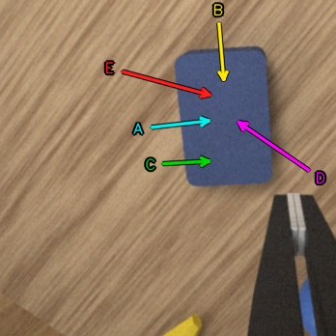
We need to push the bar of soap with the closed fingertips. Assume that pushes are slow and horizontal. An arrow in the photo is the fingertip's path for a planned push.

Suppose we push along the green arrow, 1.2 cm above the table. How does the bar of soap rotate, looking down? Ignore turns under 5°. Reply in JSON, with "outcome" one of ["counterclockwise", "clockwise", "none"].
{"outcome": "counterclockwise"}
